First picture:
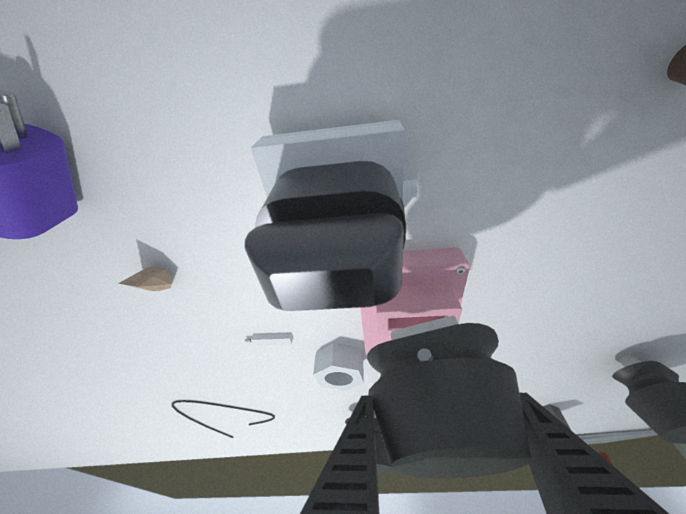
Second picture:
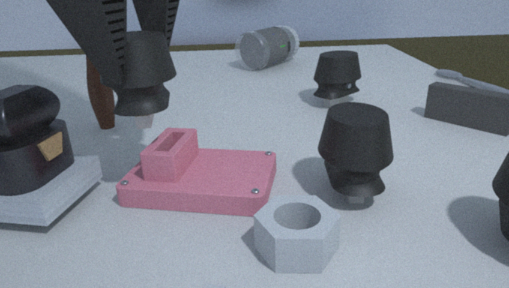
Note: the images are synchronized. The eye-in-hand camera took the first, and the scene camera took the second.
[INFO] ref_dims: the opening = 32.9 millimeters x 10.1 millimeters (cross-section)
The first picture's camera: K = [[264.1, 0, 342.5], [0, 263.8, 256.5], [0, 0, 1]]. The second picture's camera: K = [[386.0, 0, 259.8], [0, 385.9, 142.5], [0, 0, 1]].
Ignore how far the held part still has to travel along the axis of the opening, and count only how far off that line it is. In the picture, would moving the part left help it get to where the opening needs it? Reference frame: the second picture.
No
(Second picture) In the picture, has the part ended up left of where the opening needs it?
Yes
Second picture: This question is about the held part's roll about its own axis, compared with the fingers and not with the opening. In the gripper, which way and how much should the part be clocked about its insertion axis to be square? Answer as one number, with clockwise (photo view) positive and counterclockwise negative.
20°
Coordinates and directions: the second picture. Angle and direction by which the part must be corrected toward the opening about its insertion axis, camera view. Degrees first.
20° clockwise
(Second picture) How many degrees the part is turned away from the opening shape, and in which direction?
20° counterclockwise
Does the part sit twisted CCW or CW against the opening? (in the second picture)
It sits twisted 20° CCW.
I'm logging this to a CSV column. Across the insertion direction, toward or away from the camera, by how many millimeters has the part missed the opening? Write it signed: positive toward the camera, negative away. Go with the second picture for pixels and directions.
-5.9
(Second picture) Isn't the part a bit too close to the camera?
No
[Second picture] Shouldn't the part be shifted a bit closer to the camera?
Yes
